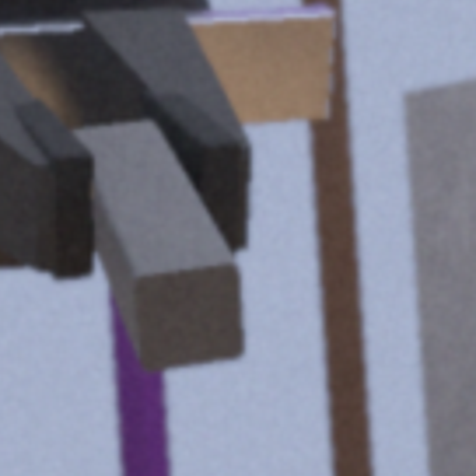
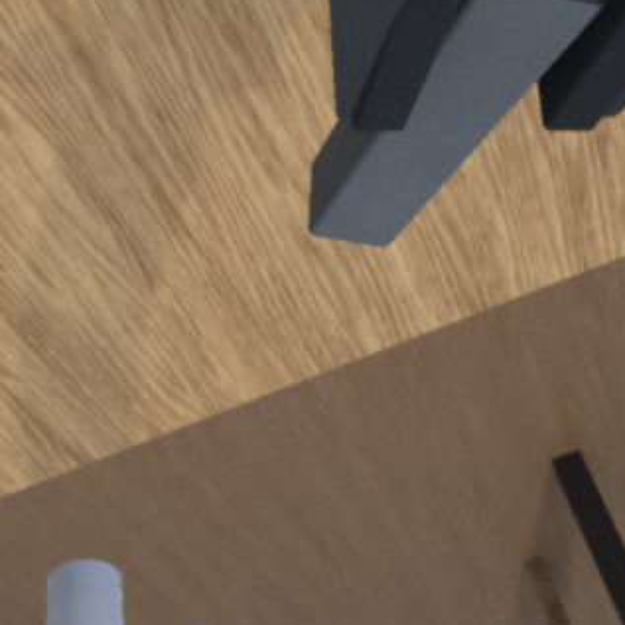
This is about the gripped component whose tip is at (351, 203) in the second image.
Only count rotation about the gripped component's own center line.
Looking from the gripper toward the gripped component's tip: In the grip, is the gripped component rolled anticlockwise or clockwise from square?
Clockwise

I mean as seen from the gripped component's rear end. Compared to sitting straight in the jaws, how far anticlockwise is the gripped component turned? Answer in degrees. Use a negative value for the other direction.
-6

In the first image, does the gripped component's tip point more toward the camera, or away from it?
Toward
